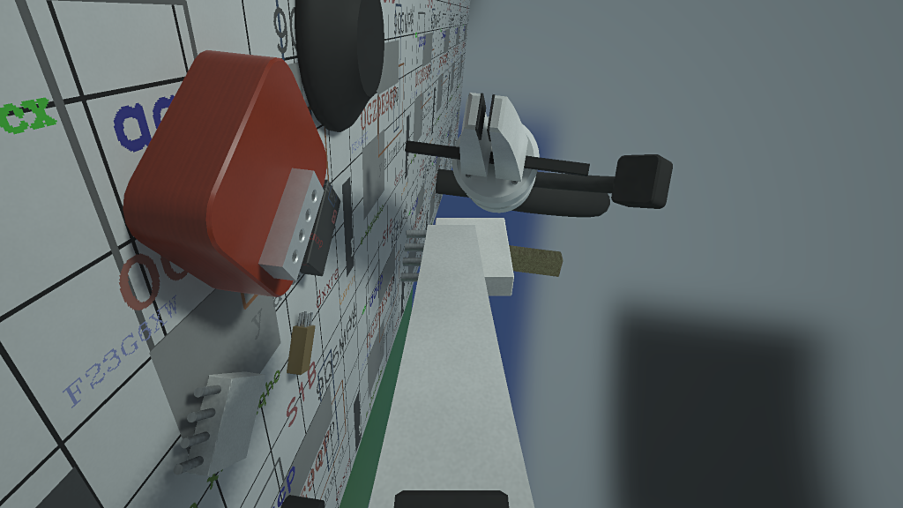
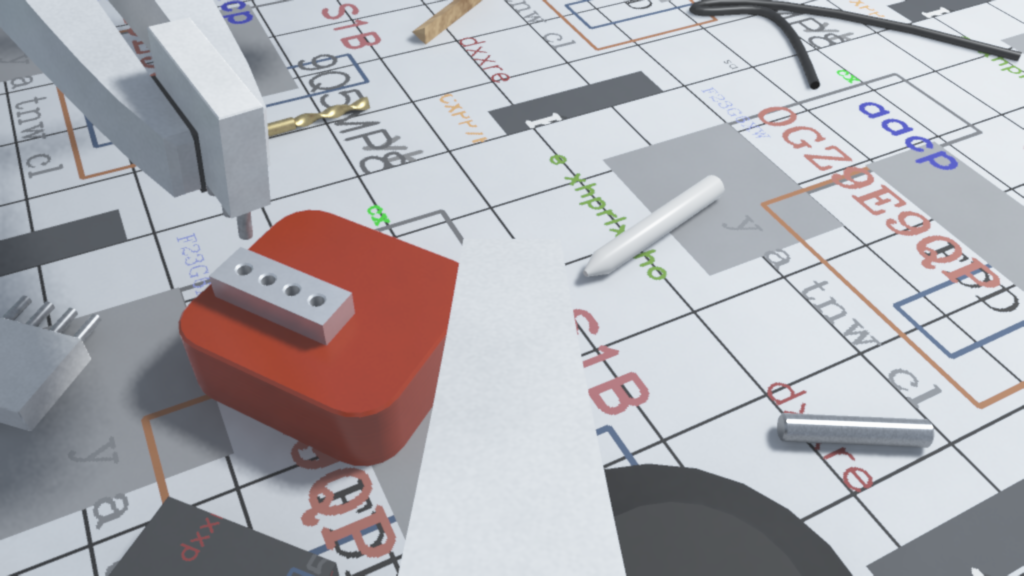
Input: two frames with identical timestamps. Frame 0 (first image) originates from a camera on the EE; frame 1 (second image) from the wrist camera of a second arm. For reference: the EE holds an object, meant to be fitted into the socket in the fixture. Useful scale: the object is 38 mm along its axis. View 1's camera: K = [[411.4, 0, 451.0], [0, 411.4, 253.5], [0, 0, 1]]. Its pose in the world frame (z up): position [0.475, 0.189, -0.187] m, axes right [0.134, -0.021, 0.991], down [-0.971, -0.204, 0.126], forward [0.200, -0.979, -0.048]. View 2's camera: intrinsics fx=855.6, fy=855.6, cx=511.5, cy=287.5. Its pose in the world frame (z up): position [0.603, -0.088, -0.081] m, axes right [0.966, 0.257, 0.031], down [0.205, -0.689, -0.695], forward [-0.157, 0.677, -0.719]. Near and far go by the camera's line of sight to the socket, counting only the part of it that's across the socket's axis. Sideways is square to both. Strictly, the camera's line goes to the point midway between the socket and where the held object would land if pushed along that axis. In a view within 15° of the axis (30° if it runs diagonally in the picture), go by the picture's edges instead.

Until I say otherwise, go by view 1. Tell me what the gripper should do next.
Swing the object's rear end 7.3 degrees toward the bottom of the picture and 2.8 degrees toward the viewer, pivoting on its leading end. Roll it 25.4 degrees anticlockwise, as seen from its rear end. Shift the object 5.9 mm toward the top of the picture and 7.7 mm toward the viewer. Then slide it straight in.
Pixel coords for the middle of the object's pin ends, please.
(404, 254)
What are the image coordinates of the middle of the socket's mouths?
(305, 225)
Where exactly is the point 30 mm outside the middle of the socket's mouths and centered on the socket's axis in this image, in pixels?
(389, 235)
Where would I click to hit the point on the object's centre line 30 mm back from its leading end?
(486, 254)
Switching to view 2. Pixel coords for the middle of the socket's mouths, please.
(279, 284)
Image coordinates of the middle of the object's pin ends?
(222, 202)
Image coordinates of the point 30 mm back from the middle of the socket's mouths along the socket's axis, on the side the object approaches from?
(259, 197)
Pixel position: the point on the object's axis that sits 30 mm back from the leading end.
(207, 96)
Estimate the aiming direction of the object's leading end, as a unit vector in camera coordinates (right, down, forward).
[-0.15, 0.65, 0.75]
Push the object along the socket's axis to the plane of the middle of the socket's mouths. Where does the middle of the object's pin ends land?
(250, 304)
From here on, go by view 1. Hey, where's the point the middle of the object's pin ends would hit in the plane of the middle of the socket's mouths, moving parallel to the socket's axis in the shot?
(311, 242)
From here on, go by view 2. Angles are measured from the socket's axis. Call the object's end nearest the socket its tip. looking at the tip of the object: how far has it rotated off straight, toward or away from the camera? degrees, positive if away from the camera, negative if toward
+5.5°
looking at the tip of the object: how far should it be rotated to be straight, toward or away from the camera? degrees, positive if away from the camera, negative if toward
-5.5°
